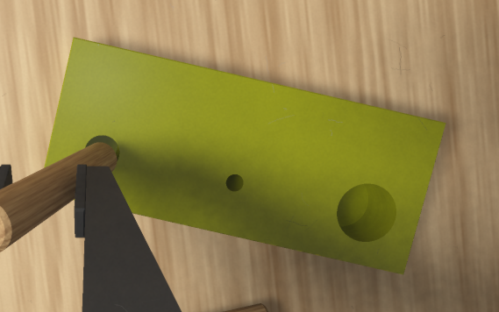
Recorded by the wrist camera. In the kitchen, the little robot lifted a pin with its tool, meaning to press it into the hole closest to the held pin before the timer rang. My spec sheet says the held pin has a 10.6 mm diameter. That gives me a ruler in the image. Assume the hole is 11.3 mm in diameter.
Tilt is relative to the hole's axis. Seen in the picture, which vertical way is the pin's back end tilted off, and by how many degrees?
Down, 2.6°

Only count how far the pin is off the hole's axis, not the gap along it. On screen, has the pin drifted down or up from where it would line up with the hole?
Down

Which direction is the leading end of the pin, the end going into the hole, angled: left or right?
right
